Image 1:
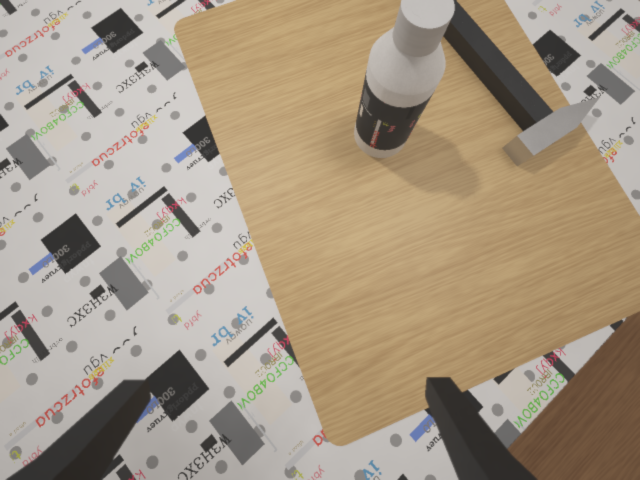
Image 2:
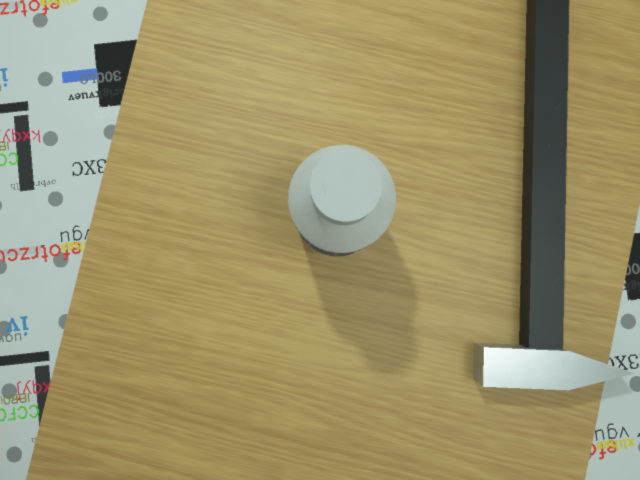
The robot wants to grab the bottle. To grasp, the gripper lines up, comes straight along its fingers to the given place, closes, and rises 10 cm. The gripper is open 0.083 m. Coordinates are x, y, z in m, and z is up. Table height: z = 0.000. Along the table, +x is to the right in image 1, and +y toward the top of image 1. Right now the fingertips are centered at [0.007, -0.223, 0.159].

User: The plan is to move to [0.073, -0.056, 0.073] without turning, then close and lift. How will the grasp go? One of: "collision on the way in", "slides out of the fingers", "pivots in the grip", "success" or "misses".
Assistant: success

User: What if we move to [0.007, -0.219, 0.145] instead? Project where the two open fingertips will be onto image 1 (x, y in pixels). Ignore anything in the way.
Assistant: [173, 364] and [411, 362]

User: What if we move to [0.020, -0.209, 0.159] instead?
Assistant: [195, 339] and [463, 337]

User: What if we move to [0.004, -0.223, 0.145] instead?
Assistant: [165, 375] and [404, 373]

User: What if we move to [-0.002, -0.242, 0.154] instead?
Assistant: [123, 450] and [395, 448]

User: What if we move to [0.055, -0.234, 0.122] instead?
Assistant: [313, 388] and [512, 387]

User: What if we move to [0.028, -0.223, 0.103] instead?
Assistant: [258, 353] and [429, 351]

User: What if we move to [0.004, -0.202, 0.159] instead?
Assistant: [147, 316] and [412, 314]
